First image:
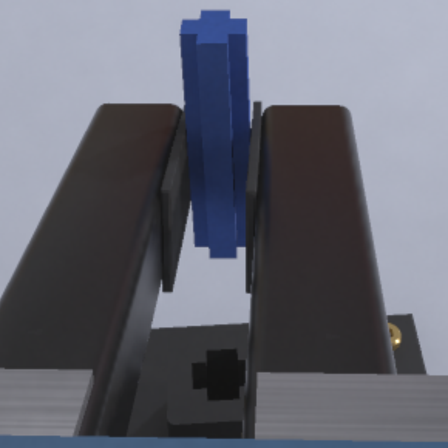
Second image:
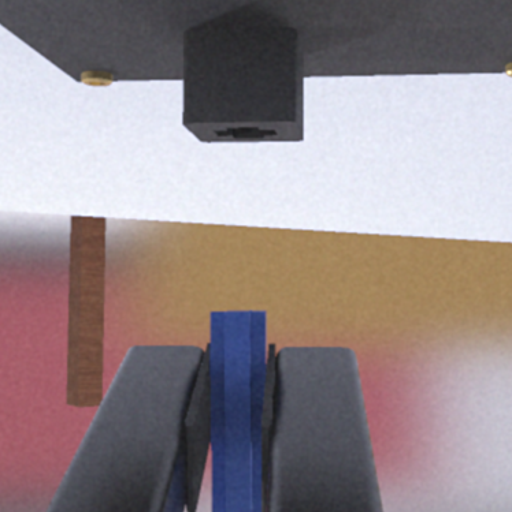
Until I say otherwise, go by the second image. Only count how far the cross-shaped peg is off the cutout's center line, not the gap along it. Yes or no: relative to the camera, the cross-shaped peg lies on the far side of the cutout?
Yes
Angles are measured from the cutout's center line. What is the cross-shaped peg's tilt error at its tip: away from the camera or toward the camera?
The tip is off by 2.0° toward the camera.
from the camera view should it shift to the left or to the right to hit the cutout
to the right
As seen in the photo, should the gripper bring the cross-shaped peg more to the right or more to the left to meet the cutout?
It should bring it more to the right.
